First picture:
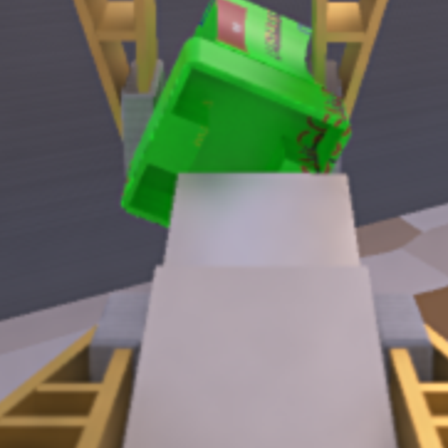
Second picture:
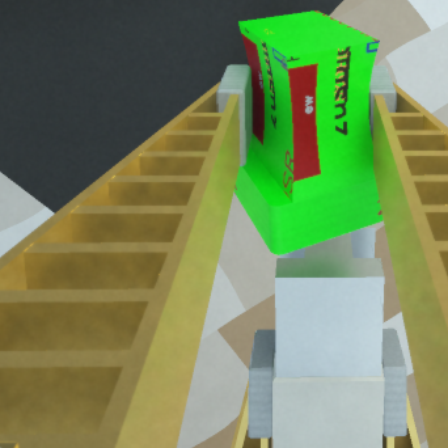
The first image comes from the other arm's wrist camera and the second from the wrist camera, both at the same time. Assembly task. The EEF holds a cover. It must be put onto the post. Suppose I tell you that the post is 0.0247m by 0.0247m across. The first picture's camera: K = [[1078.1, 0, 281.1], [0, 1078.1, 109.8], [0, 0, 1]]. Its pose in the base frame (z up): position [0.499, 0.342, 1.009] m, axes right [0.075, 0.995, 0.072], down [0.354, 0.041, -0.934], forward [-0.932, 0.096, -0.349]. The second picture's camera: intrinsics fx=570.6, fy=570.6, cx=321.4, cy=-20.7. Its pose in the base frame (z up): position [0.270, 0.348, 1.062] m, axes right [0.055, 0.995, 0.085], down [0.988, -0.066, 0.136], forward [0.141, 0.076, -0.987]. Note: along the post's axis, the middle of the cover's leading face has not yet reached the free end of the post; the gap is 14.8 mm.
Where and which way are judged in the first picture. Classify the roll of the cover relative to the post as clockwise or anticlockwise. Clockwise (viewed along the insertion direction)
Anticlockwise
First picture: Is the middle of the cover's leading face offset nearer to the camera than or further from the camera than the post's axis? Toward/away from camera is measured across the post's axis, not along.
Nearer
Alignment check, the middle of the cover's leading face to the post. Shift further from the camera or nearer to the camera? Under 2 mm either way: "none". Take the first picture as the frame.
Further
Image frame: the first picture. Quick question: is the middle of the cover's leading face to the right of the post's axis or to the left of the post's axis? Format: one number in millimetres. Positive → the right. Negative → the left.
-5
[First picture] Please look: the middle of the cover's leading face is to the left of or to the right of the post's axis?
Left
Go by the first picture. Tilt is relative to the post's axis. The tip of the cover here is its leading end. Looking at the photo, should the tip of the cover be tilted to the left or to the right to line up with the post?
To the left.
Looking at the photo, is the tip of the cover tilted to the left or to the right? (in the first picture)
To the right.
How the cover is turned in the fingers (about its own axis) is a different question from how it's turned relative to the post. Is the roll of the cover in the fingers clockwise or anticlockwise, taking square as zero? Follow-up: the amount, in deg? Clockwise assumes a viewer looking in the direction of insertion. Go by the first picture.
Anticlockwise, 25°
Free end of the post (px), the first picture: [262, 246]
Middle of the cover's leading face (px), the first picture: [235, 168]
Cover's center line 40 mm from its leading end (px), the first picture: [232, 77]
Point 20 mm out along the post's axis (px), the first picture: [263, 185]
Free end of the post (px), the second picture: [328, 242]
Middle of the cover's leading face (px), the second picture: [310, 201]
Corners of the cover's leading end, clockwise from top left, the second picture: [230, 187], [337, 159], [398, 217], [273, 258]
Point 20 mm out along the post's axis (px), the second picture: [329, 168]
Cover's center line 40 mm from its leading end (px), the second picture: [304, 35]
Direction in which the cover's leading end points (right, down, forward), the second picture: [0.03, 0.98, 0.19]
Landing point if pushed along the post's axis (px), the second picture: [310, 258]
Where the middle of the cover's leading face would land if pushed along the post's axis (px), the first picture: [232, 212]
